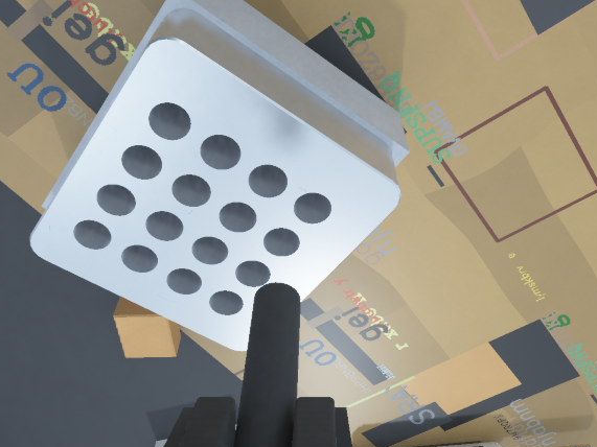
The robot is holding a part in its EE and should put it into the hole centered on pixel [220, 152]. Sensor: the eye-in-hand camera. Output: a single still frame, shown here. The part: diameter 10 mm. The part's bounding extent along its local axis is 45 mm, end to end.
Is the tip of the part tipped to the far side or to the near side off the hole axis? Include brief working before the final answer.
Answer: If it were straight, the part would be seen about 44° from end-on
It's seen about 41° from end-on
Its back end leans 44 - 41 = 3° to the near side, so its tip points to the far side
=> Far side

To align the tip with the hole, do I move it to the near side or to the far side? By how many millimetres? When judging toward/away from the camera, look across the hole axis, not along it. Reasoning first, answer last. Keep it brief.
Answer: Tip at [277, 297], hole at [220, 152]
Gap along the axis ≈ 36.6 mm
Pushed straight in, it lands at [284, 200]
Its miss has a component of 38.1 px to the far side
Scale that way ≈ 3.28 px/mm
Offset = 38.1 / 3.28 = 11.6 mm
=> 11.6 mm to the near side

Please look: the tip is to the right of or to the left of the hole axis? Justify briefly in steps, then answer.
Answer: Tip at [277, 297], hole at [220, 152]
Gap along the axis ≈ 36.6 mm
Pushed straight in, it lands at [284, 200]
Its miss has a component of 69.7 px right
Scale that way ≈ 3.91 px/mm
Offset = 69.7 / 3.91 = 17.8 mm
=> Right

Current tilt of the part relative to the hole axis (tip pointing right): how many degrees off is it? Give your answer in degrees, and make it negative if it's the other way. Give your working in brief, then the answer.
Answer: Tip at [277, 297]
30 mm back along its center line: [267, 413]
If it were straight, that would be at [269, 417]
The difference has a component of 3.2 px left
At about 5.79 px/mm, that's 3.2 / 5.79 = 0.6 mm
Its back end leans asin(0.6 / 30) = 1° that way, so its tip points right
=> 1

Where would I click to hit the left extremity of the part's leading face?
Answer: [259, 294]

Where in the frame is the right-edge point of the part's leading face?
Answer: [295, 299]

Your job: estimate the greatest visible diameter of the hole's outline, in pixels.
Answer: 41

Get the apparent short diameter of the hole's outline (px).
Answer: 35

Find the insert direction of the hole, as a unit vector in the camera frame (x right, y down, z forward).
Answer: [-0.01, -0.56, 0.83]

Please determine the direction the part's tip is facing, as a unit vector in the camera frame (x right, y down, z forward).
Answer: [0.00, -0.53, 0.85]
